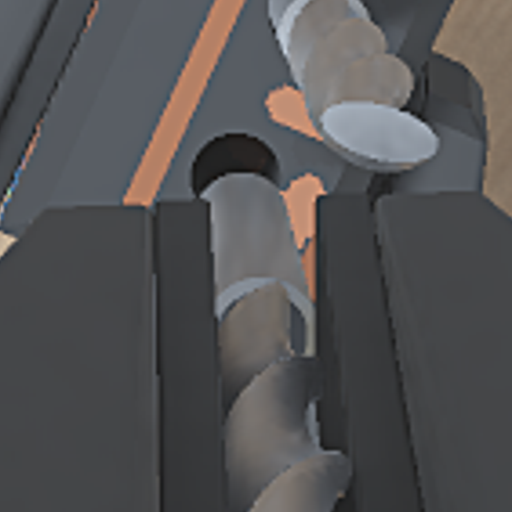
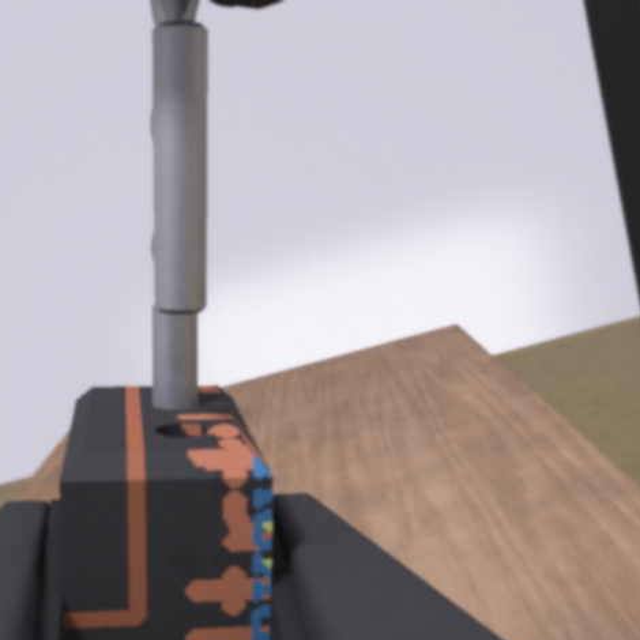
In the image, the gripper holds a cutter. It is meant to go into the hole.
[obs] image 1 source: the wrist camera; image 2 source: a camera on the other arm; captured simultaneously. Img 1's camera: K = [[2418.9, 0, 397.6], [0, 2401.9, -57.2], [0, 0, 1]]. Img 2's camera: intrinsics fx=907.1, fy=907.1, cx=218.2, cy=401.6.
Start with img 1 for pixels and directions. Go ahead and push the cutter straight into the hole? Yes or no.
Yes. It's lined up and straight, so push it straight in.
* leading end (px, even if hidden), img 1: (241, 216)
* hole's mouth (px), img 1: (235, 177)
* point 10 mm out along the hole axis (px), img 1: (241, 209)
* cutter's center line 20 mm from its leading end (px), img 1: (255, 300)
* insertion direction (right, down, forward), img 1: [-0.10, -0.09, 0.99]
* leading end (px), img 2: (180, 311)
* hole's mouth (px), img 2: (181, 430)
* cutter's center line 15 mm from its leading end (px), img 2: (180, 155)
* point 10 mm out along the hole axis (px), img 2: (181, 333)
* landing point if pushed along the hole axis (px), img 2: (180, 430)
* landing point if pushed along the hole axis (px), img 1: (234, 175)
